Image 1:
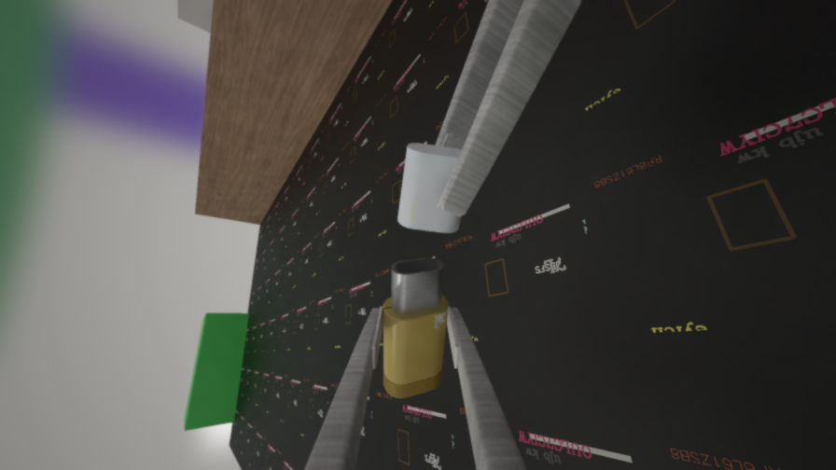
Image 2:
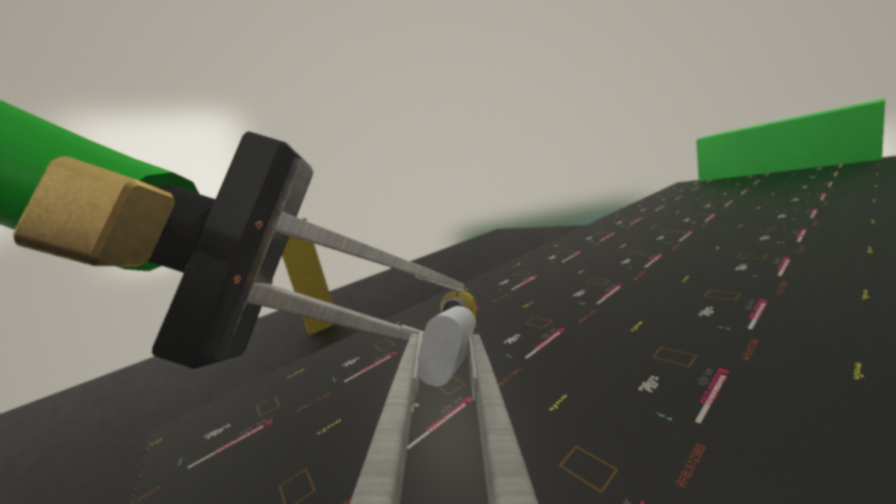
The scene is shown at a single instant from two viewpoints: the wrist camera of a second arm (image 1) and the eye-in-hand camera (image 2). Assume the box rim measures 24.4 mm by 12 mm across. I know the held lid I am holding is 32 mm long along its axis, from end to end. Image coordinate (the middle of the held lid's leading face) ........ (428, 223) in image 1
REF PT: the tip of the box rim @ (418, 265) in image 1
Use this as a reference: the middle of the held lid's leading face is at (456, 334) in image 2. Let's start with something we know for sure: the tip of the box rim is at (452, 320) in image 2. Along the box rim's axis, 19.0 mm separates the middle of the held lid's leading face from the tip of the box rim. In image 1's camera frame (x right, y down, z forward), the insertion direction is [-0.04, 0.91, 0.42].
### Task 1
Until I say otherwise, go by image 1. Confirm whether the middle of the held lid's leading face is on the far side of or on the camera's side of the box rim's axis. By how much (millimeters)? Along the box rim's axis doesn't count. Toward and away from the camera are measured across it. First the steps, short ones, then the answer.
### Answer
Leading end at (428, 223), box rim at (418, 265)
Gap along the axis ≈ 19.0 mm
Pushed straight on, it lands at (425, 260)
Its miss has a component of 5.7 px away from the camera
Scale that way ≈ 1.08 px/mm
Offset = 5.7 / 1.08 = 5.3 mm
Answer: far side, 5.3 mm
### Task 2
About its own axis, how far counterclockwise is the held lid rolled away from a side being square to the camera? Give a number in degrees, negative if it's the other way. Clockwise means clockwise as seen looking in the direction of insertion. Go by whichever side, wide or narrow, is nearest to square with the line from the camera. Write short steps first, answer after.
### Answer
Across its leading end, its midline runs from (397, 219) to (458, 227)
Square to the camera, that would run from (398, 217) to (458, 228)
So it's rolled about 7° counterclockwise
Answer: 7
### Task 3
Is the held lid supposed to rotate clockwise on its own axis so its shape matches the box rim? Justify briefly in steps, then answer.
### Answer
Across its leading end, its midline runs from (397, 219) to (458, 227)
Matched to the box rim, that would run from (398, 223) to (455, 222)
So it's rolled about 18° clockwise
Answer: no
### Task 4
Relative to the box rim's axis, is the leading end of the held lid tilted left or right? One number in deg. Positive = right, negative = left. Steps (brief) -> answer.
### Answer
Leading end at (428, 223)
30 mm back along its center line: (440, 156)
If it were straight, that would be at (432, 154)
The difference has a component of 8.3 px right
At about 2.5 px/mm, that's 8.3 / 2.5 = 3.3 mm
Its tail end leans asin(3.3 / 30) = 6° that way, so its leading end points left
Answer: -6
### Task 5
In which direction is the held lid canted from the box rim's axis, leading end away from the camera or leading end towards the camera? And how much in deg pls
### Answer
away, 5°
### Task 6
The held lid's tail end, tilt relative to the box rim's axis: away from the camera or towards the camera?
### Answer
towards
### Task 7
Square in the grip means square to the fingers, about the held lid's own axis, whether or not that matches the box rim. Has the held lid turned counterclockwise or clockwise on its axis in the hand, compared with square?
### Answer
clockwise
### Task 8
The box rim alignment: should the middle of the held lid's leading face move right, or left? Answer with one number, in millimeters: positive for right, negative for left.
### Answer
-3.5
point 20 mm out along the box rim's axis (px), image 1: (420, 225)
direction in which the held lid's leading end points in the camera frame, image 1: [-0.15, 0.86, 0.49]
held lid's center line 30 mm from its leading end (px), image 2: (440, 349)
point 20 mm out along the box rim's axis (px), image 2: (448, 323)
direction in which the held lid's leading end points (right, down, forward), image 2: [0.24, 0.06, 0.97]
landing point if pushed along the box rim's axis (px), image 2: (460, 330)
